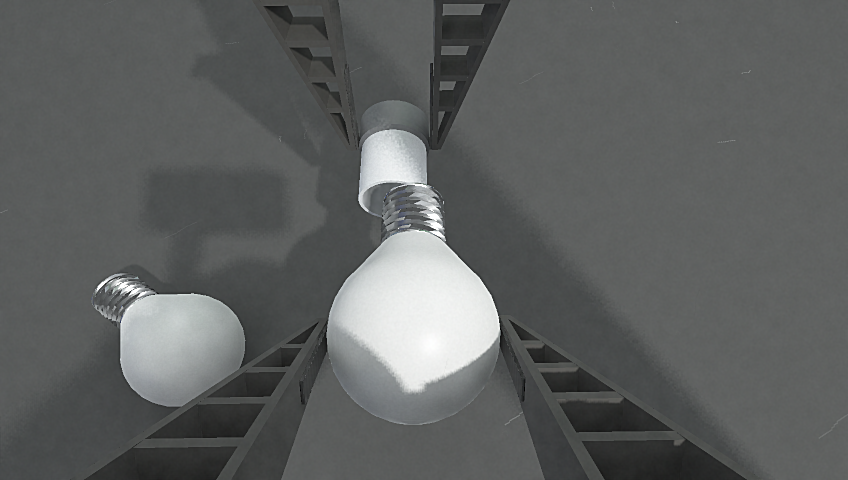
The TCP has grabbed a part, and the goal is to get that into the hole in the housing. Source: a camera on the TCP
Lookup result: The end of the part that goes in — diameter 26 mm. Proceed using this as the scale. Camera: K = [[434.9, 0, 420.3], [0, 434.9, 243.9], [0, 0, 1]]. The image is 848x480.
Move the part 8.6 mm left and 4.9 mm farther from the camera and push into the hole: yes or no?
No. Tilt the part's tail end 9 degrees farther from the camera, pivoting on its leading end. Then make that move, and slide it straight in.
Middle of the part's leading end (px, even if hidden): [413, 202]
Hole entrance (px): [393, 200]
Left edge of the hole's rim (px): [362, 200]
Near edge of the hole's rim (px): [392, 182]
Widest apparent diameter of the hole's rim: 62 px
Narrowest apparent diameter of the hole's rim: 35 px
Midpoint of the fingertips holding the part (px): [413, 325]
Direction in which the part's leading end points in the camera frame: [-0.01, -0.79, 0.61]
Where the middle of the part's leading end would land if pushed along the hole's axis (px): [413, 194]
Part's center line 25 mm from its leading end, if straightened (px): [413, 256]
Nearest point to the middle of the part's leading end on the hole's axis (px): [392, 208]
